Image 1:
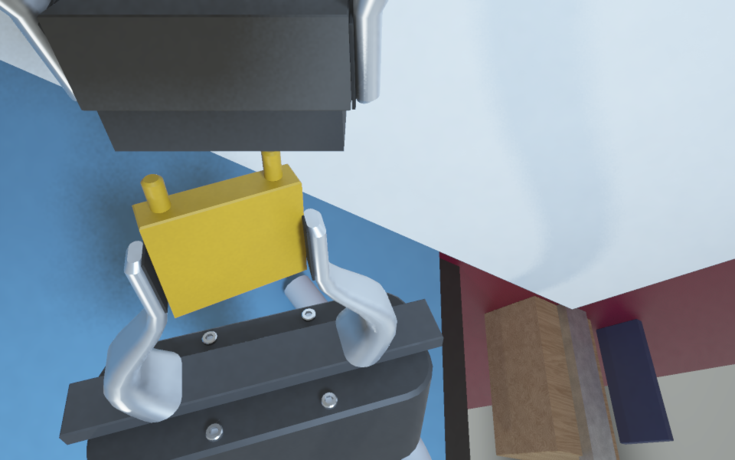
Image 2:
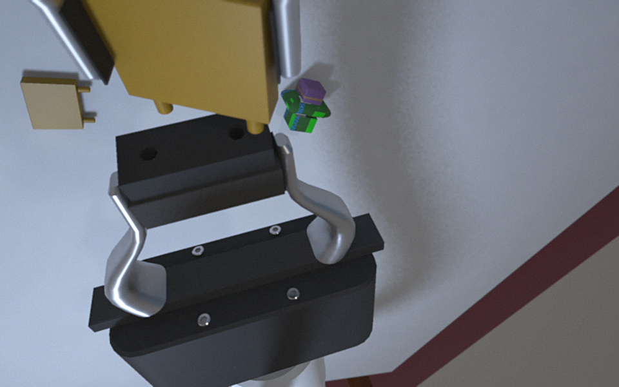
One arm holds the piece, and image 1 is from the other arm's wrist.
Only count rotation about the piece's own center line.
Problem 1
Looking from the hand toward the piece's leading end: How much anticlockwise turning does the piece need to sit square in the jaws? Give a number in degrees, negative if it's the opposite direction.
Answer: 13
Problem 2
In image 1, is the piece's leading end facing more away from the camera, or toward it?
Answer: Toward
